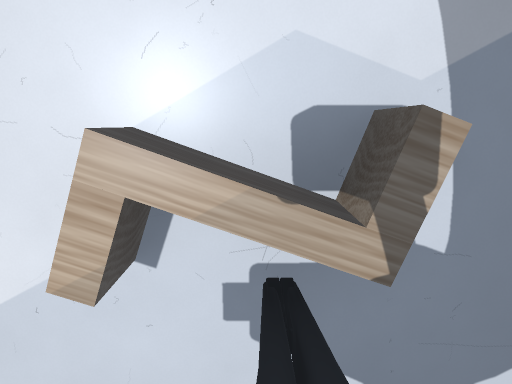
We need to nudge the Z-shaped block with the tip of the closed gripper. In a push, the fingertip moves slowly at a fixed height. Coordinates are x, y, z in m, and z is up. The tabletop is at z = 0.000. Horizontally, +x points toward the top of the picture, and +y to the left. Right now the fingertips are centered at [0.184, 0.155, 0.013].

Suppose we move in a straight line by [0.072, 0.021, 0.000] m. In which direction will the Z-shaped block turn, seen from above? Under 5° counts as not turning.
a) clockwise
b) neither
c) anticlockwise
c

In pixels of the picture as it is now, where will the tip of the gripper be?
[219, 91]

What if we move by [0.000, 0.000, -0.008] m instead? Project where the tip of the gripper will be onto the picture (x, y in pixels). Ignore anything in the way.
[277, 276]
